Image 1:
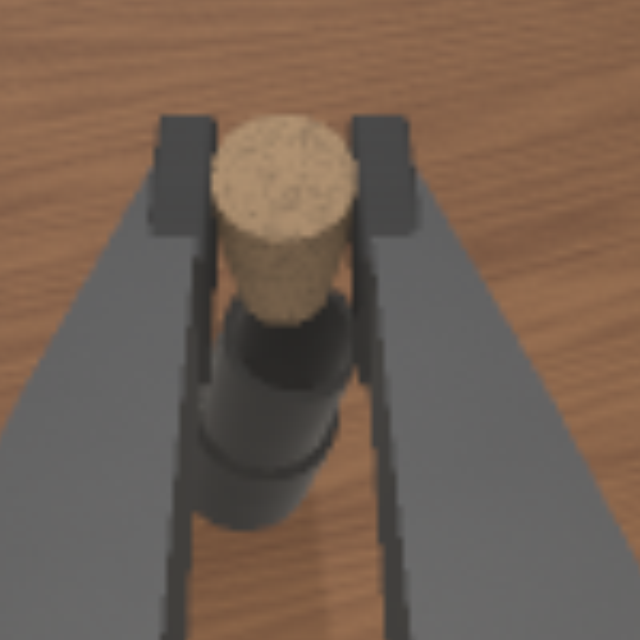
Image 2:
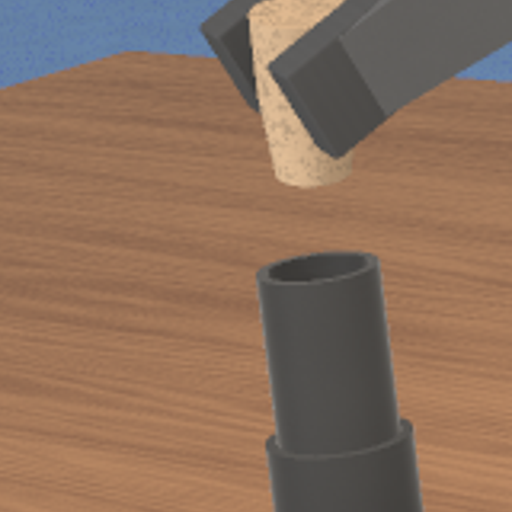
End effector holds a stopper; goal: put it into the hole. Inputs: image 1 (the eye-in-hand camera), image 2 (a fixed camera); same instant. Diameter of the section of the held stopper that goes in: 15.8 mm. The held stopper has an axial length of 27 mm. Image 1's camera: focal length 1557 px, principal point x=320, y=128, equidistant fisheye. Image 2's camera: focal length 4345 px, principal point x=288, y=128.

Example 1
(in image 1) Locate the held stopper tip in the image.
x=283, y=282

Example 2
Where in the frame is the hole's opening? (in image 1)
x=292, y=336

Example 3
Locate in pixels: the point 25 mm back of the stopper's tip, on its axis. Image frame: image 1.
x=283, y=185

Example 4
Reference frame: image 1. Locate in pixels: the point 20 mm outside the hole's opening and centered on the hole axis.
x=317, y=273

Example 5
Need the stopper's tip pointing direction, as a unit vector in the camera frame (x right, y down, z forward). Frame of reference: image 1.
[-0.02, 0.54, 0.84]

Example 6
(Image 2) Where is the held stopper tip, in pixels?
x=313, y=172

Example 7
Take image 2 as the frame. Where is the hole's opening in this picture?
x=317, y=267

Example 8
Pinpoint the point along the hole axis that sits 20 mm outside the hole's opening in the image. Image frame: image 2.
x=301, y=145

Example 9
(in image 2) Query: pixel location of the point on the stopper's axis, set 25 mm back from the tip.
x=302, y=23

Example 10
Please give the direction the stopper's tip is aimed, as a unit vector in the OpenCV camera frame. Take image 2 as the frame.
[0.07, 0.93, 0.35]

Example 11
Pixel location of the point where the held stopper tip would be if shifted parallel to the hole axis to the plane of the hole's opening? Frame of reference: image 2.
x=326, y=271

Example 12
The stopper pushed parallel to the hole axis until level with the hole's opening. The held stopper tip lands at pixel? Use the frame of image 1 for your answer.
x=266, y=332

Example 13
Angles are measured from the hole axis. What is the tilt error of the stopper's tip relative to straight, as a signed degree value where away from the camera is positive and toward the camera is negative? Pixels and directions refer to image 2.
+8°

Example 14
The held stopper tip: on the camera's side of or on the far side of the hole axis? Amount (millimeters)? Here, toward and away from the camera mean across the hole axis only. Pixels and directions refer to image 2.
camera's side, 3.5 mm

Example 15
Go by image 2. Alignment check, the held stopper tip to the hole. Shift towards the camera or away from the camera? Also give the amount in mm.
away, 3.5 mm

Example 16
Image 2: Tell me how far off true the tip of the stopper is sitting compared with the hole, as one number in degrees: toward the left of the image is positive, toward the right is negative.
3°

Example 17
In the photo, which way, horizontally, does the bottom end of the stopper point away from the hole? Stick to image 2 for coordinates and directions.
Left

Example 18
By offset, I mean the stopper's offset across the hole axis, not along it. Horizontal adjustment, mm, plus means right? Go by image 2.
-1.3 mm

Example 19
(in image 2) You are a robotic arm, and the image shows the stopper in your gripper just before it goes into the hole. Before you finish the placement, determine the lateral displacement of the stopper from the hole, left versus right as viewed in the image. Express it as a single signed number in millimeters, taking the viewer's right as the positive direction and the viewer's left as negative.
+1.3 mm
